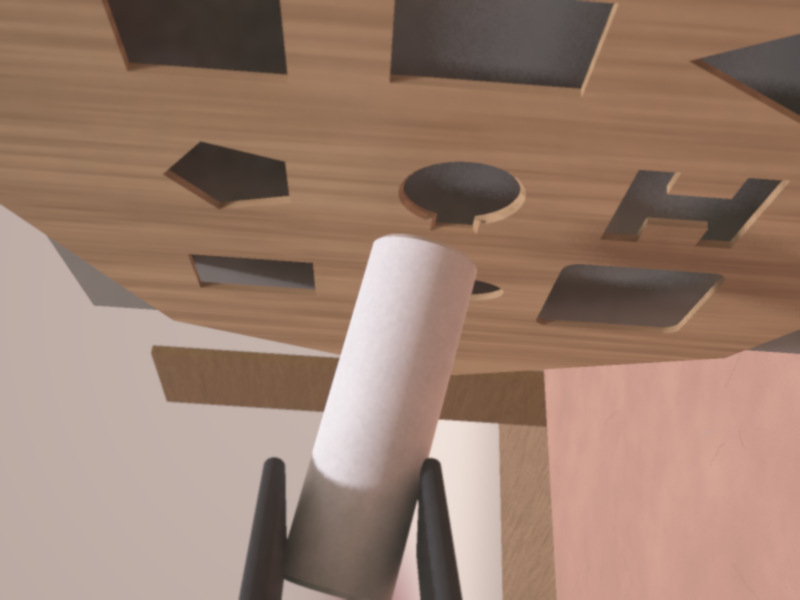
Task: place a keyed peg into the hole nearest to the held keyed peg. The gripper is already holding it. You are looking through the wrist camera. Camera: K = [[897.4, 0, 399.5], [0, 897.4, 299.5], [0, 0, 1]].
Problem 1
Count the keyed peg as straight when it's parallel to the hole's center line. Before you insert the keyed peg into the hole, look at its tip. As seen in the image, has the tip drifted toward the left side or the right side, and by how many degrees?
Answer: The right side, 12 degrees

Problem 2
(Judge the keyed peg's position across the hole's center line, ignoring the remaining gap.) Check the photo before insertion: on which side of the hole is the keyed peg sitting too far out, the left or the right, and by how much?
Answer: The left, 5.7 mm

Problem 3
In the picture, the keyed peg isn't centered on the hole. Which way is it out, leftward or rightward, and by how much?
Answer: Leftward, 5.7 mm

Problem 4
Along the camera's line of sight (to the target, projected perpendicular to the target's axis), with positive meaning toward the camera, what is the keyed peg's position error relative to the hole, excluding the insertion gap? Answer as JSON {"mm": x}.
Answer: {"mm": 0.9}

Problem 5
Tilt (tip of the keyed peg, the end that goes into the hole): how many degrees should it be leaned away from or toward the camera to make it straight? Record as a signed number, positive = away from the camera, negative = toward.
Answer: 8°

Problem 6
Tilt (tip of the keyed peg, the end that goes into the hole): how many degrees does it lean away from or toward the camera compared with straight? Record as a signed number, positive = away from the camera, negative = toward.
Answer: -8°

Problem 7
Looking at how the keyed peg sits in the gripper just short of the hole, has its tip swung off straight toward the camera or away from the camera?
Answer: Its tip has swung 8° toward the camera.
